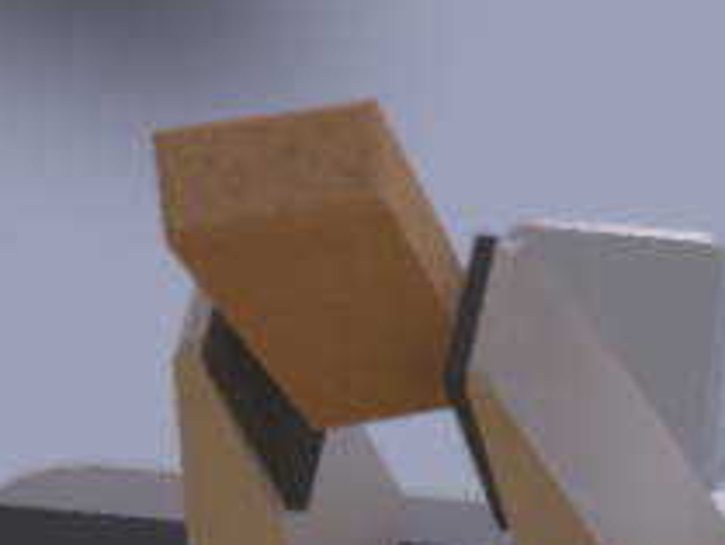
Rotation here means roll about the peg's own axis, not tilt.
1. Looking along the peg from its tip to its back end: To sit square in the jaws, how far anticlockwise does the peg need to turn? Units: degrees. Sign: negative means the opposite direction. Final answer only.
-17

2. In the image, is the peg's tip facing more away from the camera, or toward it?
Toward
